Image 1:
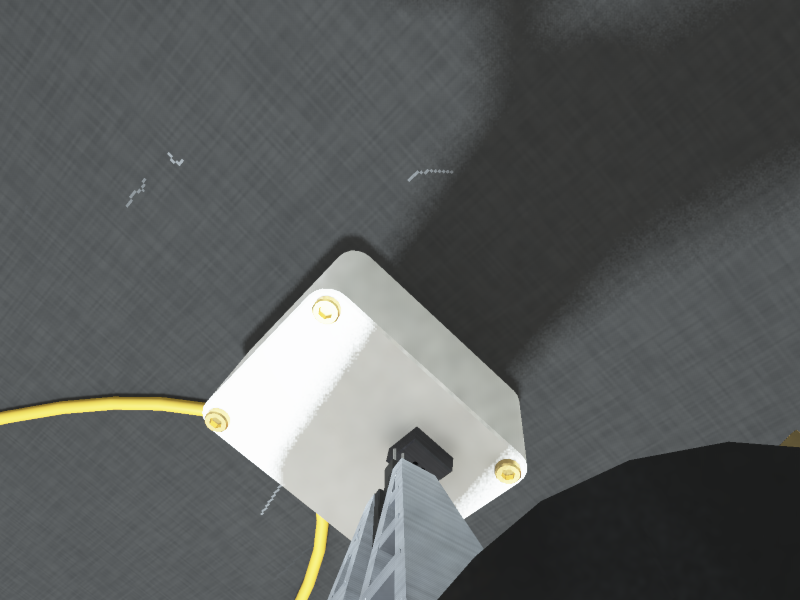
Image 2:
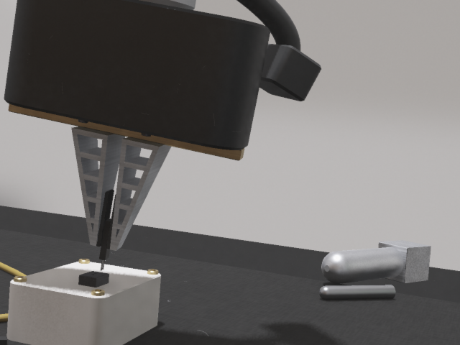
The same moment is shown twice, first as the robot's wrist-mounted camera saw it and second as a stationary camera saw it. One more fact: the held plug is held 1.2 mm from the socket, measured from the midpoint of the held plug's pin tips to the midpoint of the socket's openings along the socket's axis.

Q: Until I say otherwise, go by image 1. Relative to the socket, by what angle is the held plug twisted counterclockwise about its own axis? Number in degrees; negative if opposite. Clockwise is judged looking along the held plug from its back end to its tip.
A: 11
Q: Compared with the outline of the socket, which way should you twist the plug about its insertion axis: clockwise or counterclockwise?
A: Twist it clockwise.
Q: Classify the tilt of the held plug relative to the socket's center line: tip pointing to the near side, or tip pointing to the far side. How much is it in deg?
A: 4° to the far side
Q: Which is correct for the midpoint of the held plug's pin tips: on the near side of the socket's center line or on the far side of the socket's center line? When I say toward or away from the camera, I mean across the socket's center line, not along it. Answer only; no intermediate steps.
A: Near side
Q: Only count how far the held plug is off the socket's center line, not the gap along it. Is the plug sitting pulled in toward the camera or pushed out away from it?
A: Pulled in toward the camera, 4 mm.
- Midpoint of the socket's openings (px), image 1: [418, 467]
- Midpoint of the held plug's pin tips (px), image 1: [399, 452]
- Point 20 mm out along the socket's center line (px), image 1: [409, 527]
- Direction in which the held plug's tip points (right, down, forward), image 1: [-0.01, -0.34, 0.94]
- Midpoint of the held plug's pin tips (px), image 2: [102, 269]
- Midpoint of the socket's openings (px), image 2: [94, 274]
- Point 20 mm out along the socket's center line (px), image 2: [96, 237]
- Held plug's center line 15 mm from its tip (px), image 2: [106, 244]
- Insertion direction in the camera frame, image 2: [-0.08, 1.00, 0.05]
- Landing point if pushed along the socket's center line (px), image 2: [101, 271]
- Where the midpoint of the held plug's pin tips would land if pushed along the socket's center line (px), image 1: [399, 449]
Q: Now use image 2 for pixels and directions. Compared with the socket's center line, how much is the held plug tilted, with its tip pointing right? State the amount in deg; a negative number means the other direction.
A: -5
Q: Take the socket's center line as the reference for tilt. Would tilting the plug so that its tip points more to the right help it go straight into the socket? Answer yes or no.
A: yes
